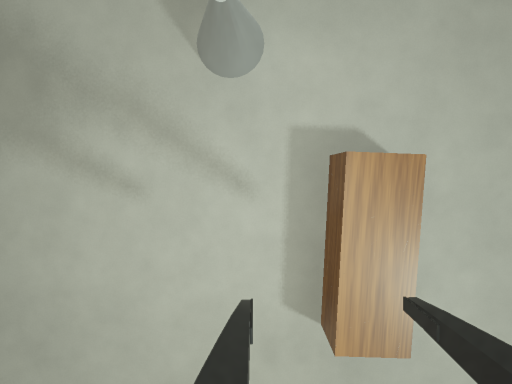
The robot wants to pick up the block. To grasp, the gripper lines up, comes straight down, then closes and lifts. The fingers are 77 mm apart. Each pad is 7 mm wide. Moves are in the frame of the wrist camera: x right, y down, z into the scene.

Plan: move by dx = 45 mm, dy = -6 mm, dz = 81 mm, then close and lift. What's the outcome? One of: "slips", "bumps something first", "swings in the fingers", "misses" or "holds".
holds
